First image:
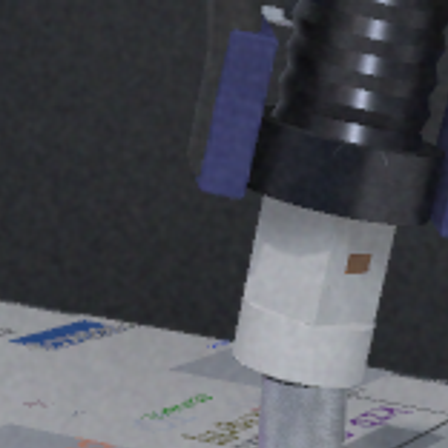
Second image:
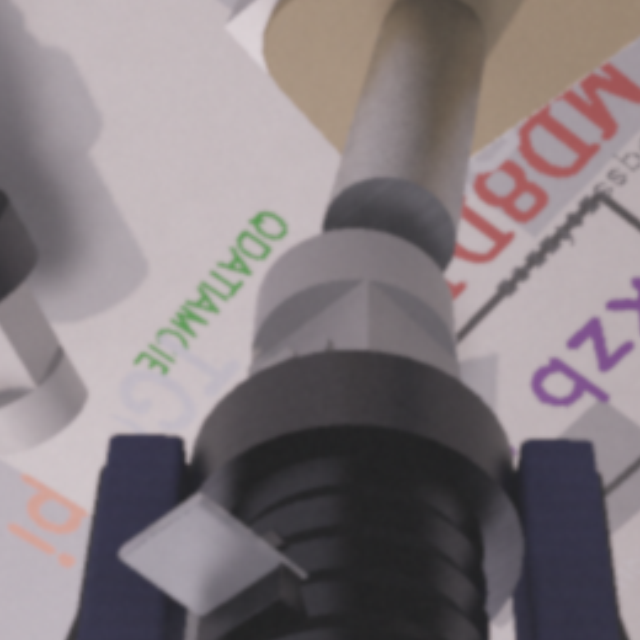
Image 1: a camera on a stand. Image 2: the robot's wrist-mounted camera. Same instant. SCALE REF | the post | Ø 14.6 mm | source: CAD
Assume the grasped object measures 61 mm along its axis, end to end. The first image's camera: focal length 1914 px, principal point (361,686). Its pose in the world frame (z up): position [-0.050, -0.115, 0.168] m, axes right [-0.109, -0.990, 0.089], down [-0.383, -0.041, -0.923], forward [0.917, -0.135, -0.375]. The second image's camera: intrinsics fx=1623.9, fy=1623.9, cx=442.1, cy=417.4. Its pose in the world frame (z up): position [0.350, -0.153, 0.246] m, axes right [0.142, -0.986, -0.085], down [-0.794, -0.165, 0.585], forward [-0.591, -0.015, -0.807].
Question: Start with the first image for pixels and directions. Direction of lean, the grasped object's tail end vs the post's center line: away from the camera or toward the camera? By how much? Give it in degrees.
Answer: Toward, 1 degree
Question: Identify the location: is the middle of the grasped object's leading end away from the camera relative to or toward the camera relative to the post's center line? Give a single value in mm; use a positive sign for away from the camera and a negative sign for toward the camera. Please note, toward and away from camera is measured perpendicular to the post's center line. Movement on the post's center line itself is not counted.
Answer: -8.0
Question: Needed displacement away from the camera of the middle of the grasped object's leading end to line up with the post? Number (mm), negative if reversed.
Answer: 8.0
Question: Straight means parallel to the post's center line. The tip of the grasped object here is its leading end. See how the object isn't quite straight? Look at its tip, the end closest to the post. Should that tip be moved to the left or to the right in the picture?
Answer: Right
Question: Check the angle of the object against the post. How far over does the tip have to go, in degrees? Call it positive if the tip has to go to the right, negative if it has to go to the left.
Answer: +7°
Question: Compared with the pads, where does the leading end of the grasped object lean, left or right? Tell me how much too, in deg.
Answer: 0 degrees
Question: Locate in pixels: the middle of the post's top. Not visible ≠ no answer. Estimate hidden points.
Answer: (305,377)
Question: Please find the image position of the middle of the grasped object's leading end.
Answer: (297,367)
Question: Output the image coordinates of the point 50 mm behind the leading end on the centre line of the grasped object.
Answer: (364,52)
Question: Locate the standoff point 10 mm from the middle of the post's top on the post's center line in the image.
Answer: (310,317)
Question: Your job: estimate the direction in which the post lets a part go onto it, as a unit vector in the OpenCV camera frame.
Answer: [-0.09, 0.92, 0.37]
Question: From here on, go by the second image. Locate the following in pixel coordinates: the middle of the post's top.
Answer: (388,237)
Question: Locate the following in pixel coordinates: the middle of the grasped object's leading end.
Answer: (355,311)
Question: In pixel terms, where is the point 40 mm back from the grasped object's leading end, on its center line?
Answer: (351,571)
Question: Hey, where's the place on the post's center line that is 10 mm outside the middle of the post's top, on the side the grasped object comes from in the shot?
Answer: (377,286)
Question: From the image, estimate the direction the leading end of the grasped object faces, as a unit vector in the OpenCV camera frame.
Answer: [-0.03, -0.63, 0.78]
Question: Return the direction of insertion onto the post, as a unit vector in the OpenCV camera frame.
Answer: [0.09, -0.58, 0.81]
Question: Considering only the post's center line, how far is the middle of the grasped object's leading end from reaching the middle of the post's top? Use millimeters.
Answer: 3.4 mm
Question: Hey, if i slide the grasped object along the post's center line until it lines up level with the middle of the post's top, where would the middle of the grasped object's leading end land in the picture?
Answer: (359,295)
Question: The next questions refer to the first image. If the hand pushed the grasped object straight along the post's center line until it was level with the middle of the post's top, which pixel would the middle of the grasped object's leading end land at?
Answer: (295,387)
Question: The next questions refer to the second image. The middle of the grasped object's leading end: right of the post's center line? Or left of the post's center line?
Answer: Left
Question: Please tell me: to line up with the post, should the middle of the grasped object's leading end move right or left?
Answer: Right
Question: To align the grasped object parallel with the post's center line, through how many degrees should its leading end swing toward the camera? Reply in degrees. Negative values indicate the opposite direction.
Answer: -1
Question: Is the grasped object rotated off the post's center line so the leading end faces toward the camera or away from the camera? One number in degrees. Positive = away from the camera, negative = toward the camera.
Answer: -1
